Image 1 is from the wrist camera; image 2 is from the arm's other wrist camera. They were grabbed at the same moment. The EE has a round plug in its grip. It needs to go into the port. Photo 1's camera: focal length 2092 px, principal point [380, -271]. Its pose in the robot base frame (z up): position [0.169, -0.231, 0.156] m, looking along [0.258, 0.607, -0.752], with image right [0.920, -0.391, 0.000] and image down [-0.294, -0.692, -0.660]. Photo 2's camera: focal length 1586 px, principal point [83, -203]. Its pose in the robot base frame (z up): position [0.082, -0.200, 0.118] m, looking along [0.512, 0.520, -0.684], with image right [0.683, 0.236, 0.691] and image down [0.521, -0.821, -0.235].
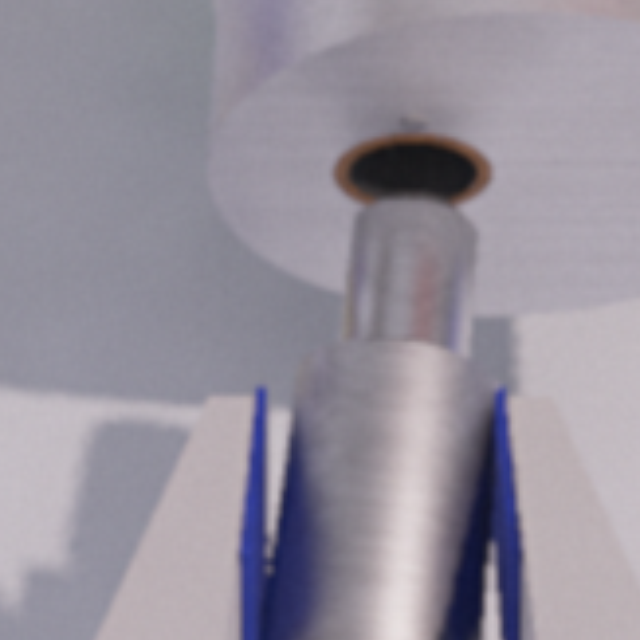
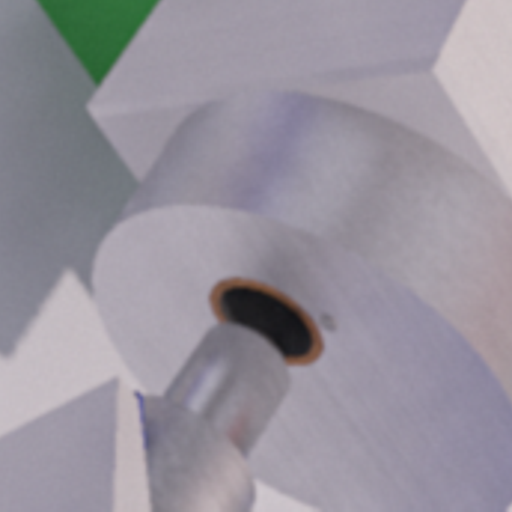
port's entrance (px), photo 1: [412, 174]
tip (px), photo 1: [417, 213]
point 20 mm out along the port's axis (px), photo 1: [415, 420]
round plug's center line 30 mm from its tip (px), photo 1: [374, 609]
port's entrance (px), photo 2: [265, 322]
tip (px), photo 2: [253, 351]
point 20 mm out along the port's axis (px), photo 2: [177, 490]
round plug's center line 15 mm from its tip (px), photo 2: [178, 466]
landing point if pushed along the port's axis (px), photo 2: [267, 324]
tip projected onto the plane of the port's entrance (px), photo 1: [416, 173]
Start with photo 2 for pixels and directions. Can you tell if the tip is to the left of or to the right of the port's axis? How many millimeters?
0 mm
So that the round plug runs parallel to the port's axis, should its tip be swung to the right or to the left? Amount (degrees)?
left, 5°
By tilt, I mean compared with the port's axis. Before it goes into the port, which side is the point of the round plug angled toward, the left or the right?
It's angled toward the right.
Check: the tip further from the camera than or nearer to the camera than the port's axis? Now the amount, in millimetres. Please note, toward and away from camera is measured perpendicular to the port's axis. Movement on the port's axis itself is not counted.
0 mm
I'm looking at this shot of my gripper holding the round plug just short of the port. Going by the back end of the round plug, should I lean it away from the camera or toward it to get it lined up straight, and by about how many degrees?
Away from the camera, 4°
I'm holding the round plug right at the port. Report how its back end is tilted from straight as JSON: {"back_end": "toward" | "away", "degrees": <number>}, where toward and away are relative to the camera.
{"back_end": "toward", "degrees": 4}
